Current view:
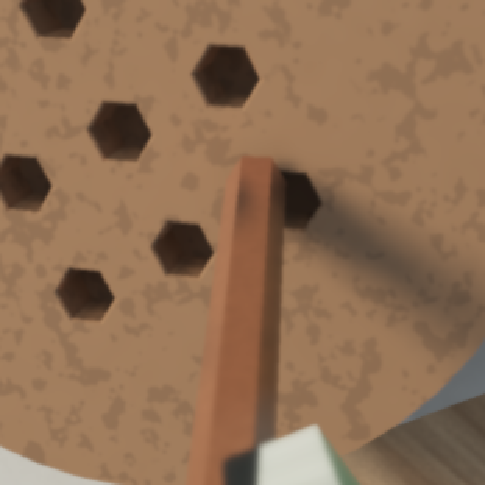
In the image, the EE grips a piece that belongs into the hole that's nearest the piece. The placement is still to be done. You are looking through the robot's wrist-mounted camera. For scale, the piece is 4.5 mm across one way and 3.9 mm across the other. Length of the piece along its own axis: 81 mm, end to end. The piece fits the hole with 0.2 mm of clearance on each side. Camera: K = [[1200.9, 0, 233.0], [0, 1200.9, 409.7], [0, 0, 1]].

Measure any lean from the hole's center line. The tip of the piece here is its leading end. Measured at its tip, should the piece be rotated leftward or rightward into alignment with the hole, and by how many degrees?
Rightward, 10°
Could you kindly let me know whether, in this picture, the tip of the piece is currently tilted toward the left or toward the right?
The tip is tilted toward the left.
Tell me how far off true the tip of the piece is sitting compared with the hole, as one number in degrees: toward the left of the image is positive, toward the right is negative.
10°
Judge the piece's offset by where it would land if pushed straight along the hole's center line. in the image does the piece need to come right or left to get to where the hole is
right
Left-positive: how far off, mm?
2.4 mm
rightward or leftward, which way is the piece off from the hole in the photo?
leftward
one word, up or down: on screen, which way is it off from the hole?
up
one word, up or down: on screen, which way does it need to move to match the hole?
down
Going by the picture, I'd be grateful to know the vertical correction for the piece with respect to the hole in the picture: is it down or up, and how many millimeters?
Down, 1.8 mm
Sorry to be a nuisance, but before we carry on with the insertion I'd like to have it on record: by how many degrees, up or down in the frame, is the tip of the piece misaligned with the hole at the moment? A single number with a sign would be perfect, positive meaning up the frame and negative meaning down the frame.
+11°
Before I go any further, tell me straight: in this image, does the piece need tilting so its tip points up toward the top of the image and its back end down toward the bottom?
No
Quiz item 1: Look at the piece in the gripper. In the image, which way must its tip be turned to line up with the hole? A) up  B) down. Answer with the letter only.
B
